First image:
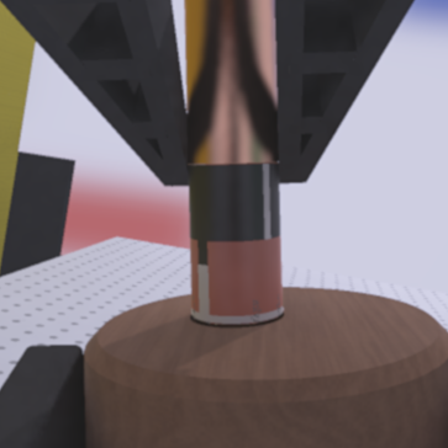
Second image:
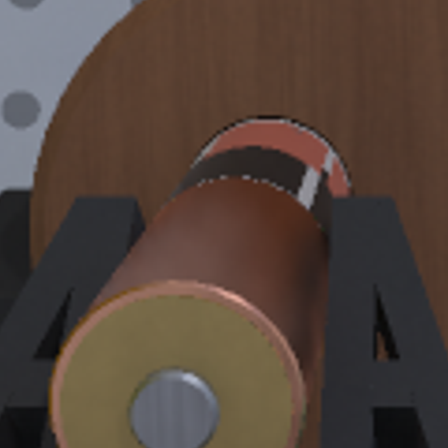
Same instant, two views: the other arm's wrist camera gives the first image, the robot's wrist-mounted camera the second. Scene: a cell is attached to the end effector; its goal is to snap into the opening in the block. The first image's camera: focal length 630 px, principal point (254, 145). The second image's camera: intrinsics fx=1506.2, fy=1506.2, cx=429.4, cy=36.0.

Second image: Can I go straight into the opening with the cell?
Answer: Yes. It's lined up and straight, so slide it straight in.
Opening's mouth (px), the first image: (237, 315)
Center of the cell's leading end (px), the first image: (237, 313)
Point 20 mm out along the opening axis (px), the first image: (233, 187)
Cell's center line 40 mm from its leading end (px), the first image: (230, 60)
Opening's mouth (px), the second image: (269, 198)
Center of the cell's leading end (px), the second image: (269, 197)
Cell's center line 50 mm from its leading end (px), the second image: (176, 408)
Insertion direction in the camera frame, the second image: [0.00, -0.12, 0.99]
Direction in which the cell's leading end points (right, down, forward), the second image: [0.00, -0.13, 0.99]
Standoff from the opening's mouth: 0.2 mm
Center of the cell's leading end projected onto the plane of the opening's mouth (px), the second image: (269, 197)
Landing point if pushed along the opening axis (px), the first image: (237, 315)
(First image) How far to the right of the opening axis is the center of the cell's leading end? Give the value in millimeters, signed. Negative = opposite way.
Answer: 0.0
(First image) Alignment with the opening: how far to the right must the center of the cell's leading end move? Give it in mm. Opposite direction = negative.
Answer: 0.0
